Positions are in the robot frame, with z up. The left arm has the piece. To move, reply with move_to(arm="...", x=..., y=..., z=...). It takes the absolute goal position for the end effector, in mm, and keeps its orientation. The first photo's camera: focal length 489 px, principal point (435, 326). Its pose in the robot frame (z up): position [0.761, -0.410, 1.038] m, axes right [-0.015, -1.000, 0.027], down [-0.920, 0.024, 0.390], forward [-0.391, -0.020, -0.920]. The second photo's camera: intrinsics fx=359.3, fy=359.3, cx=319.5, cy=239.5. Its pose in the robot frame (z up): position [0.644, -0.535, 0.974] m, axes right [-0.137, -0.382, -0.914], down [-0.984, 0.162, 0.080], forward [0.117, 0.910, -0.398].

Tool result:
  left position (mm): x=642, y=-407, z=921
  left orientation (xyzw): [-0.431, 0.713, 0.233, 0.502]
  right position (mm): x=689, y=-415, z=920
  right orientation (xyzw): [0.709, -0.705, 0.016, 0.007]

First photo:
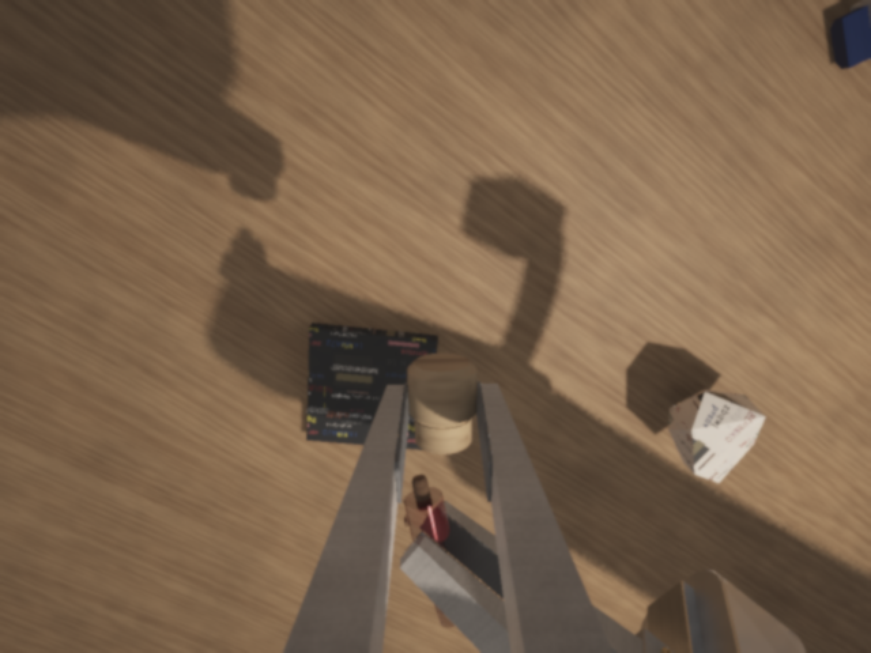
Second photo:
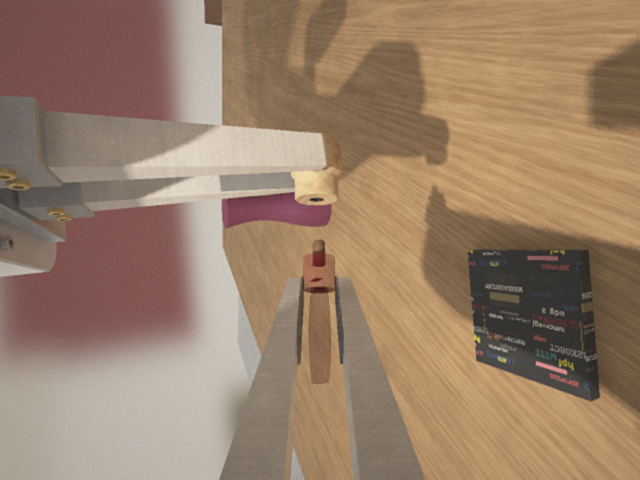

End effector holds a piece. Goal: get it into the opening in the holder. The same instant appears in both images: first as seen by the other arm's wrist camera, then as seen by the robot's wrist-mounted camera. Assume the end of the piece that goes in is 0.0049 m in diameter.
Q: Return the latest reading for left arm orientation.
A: [-0.431, 0.713, 0.233, 0.502]

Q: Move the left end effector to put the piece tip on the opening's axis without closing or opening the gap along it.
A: move_to(arm="left", x=642, y=-414, z=925)
